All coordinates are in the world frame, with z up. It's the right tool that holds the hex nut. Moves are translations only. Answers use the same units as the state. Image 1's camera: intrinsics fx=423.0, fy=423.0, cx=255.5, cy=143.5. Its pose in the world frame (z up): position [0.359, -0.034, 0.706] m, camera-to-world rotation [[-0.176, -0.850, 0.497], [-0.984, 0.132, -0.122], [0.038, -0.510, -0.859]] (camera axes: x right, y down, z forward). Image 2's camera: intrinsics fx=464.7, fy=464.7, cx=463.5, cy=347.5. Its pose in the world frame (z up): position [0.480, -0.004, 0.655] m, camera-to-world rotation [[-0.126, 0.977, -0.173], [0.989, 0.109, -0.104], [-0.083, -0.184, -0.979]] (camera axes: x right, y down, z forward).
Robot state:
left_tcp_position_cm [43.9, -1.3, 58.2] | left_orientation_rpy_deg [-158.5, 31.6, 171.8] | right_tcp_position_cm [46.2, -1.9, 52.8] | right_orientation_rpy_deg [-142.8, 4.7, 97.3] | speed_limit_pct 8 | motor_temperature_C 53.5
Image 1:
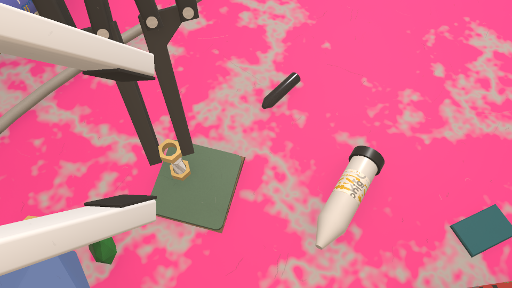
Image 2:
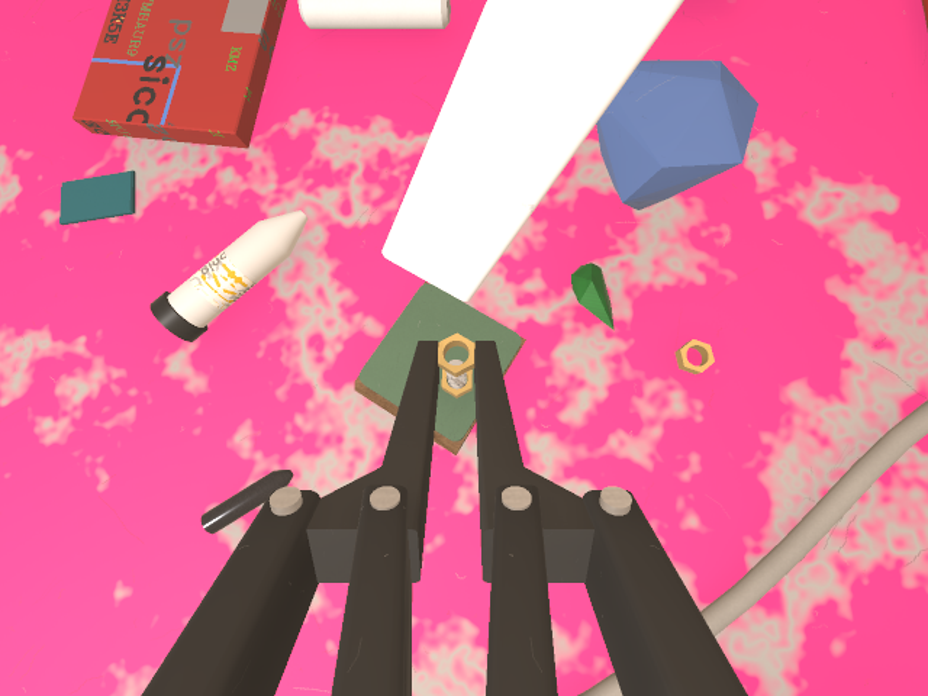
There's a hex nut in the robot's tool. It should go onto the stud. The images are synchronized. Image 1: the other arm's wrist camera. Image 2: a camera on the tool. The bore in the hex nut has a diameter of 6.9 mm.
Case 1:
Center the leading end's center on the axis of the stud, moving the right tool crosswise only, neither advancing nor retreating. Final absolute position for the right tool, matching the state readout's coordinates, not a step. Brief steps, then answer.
Now at [46.2, -1.9, 52.8]
Move by [0.1, -0.1, 0.0]
x: 46.2 + 0.1 = 46.3
y: -1.9 - 0.1 = -2.0
z: 52.8 + 0.0 = 52.8
Answer: [46.3, -2.0, 52.8]
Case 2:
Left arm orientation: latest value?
[-158.5, 31.6, 171.8]
